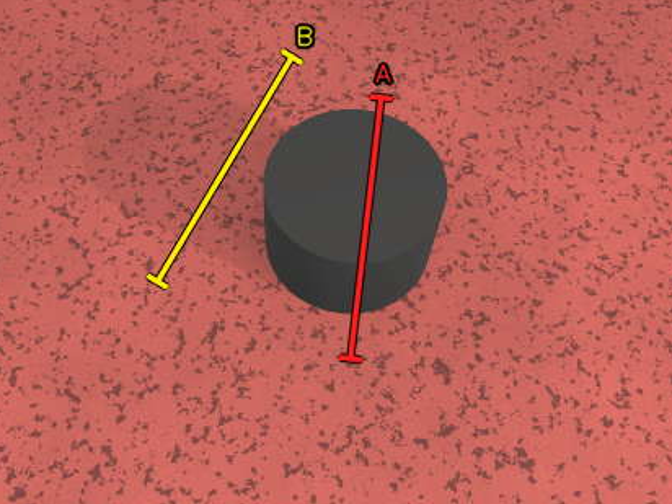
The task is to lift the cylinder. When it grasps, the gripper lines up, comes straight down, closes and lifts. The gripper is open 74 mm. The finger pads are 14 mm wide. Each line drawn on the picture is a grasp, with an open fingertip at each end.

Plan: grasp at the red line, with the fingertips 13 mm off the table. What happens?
It's held firmly, and lifts cleanly.
